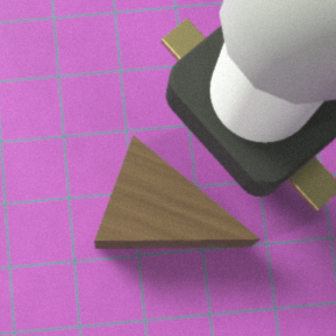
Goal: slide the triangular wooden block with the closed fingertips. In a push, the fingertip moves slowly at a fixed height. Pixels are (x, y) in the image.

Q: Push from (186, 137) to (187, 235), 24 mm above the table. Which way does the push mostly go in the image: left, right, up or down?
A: down

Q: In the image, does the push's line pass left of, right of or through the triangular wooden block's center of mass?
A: Right of it

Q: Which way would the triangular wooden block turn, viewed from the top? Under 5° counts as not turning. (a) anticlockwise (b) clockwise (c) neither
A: b
